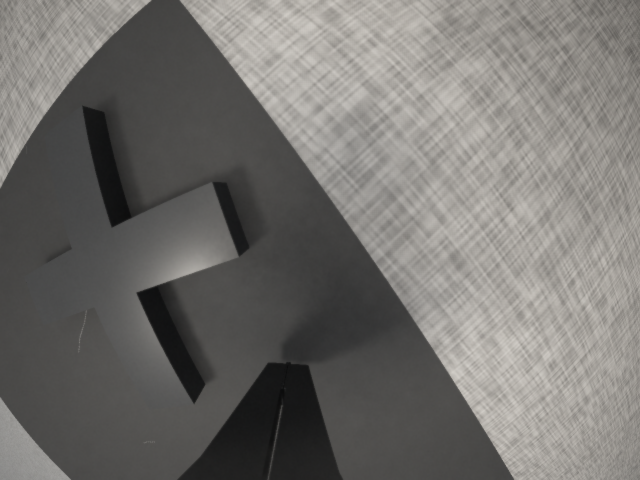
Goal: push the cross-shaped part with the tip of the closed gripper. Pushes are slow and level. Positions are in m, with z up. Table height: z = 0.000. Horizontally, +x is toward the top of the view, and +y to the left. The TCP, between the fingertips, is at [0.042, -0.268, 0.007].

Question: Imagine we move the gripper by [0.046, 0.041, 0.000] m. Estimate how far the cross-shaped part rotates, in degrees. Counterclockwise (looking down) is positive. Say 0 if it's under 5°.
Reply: 15

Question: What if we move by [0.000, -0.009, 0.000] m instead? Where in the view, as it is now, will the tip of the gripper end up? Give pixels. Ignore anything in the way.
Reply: [313, 370]
